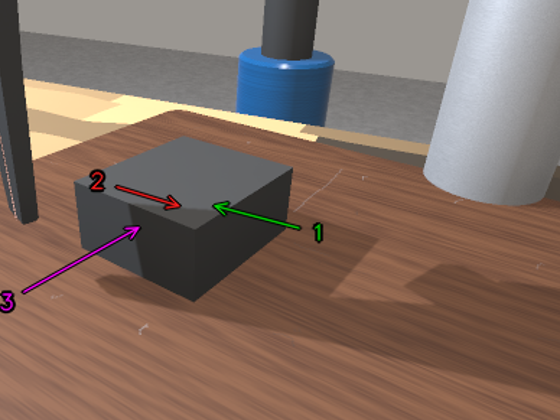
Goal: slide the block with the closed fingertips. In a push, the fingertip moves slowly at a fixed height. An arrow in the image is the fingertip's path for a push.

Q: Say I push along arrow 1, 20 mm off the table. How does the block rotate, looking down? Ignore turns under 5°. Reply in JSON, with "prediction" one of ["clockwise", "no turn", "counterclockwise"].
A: {"prediction": "no turn"}

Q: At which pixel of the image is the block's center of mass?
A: [188, 207]

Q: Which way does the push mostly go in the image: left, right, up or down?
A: left

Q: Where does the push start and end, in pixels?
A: From [299, 228] to [215, 205]
